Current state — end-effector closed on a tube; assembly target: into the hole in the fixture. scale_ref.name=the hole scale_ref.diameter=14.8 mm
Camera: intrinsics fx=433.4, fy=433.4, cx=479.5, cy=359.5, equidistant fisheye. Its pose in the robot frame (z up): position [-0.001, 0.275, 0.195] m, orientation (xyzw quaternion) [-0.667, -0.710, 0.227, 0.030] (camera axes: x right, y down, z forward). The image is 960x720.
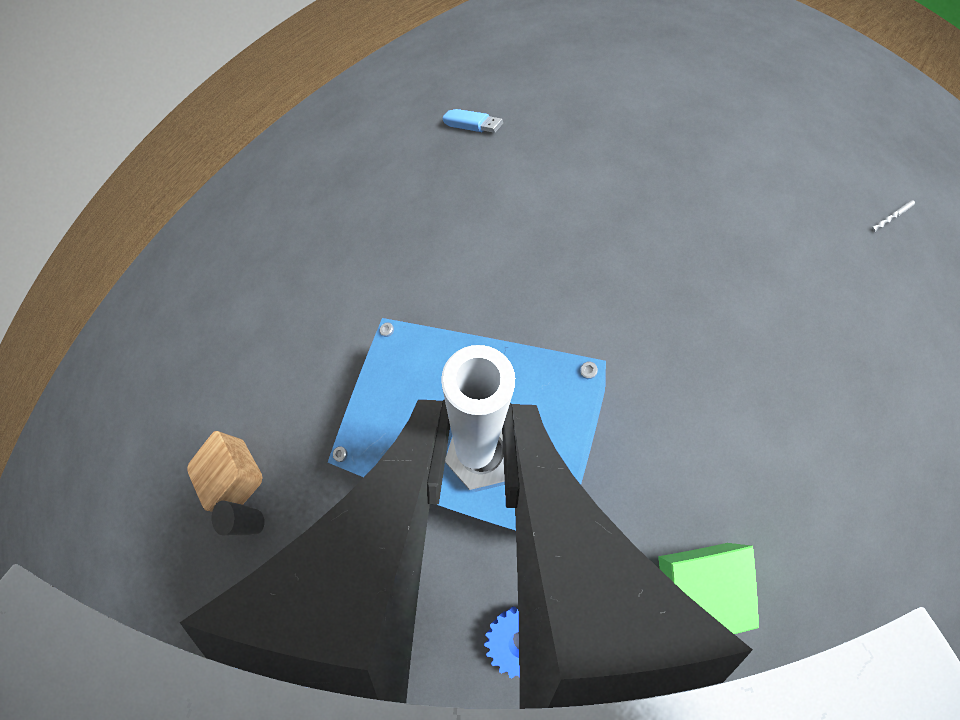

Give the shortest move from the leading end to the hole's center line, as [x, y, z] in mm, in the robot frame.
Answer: [-0.1, 1.4, 0.0]

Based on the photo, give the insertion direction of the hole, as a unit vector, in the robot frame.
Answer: [0.00, 0.00, -1.00]

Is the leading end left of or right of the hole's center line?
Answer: Left

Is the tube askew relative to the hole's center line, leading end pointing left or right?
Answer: Left

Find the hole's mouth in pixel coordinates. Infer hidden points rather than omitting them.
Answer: (481, 451)

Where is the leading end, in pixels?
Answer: (475, 449)

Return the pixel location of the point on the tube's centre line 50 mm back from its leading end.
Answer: (476, 414)

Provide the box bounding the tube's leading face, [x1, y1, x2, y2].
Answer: [455, 431, 494, 468]

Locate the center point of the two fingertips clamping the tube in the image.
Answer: (476, 409)

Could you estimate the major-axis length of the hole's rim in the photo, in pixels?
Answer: 41 px

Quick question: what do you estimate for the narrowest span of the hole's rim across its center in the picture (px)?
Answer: 39 px

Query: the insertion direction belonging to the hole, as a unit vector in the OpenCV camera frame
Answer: [0.26, 0.36, 0.90]

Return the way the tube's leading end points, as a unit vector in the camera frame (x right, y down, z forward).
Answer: [-0.02, 0.37, 0.93]

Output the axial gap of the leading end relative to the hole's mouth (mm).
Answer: 3.5 mm

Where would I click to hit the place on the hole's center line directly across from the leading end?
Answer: (478, 449)

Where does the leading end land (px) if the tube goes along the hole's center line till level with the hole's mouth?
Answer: (477, 451)

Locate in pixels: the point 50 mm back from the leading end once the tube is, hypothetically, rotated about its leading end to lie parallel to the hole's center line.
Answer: (420, 414)

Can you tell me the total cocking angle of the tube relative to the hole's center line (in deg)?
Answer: 16°
